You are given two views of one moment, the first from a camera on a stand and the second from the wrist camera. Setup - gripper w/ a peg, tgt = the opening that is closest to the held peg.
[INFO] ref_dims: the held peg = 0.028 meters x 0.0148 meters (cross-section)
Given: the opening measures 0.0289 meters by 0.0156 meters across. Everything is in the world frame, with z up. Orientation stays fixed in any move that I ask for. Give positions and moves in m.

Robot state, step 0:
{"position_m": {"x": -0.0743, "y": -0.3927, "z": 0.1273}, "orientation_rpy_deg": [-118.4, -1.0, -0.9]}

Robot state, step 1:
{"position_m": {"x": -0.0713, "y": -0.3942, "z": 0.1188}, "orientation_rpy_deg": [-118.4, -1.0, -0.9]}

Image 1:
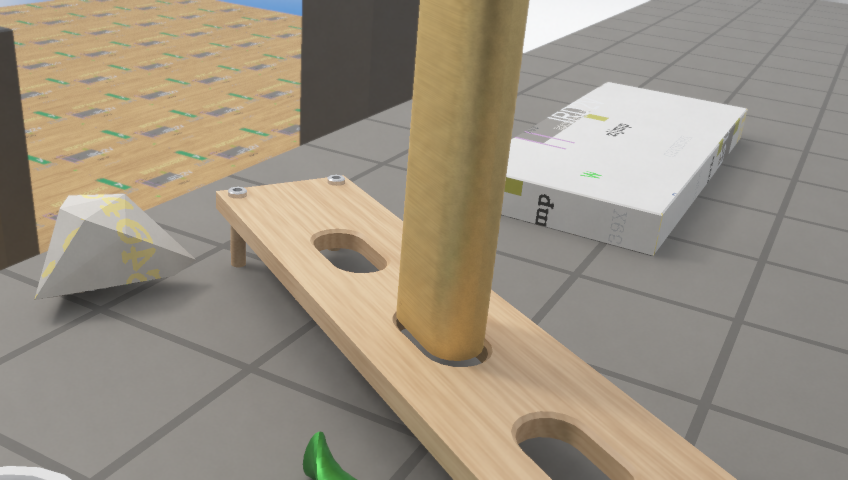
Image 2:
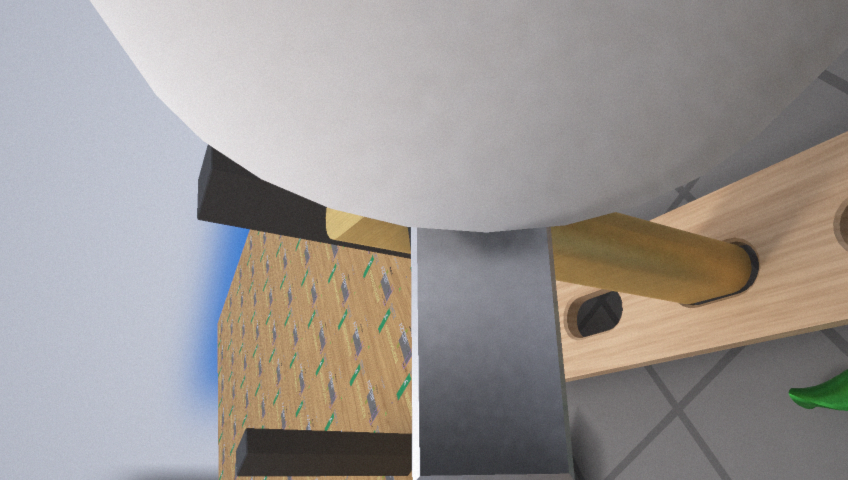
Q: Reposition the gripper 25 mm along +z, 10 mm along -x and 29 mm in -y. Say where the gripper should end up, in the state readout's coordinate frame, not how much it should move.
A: {"x": -0.0813, "y": -0.4232, "z": 0.1438}

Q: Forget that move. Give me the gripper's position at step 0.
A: {"x": -0.0743, "y": -0.3927, "z": 0.1273}

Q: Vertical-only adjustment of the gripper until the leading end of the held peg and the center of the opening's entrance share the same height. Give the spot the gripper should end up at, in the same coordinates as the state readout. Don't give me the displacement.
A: {"x": -0.0713, "y": -0.3942, "z": 0.1181}
